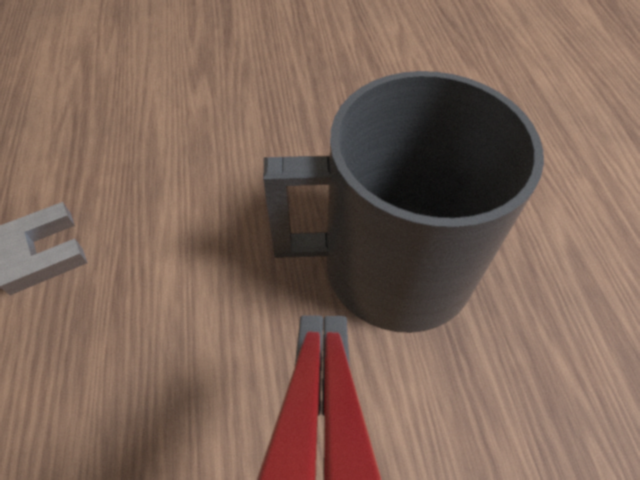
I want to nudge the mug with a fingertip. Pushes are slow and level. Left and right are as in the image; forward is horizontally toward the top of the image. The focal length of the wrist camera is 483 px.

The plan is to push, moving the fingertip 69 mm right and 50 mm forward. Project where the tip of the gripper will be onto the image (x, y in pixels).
(501, 208)

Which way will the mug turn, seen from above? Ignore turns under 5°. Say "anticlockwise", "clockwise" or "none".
anticlockwise

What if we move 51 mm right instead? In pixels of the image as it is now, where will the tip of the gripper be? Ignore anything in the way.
(475, 328)

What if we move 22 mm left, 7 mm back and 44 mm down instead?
(267, 386)

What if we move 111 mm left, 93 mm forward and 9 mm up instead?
(58, 113)

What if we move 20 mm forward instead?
(322, 275)

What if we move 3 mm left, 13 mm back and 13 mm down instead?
(313, 380)

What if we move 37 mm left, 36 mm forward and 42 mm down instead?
(239, 290)

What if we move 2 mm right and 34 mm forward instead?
(326, 241)
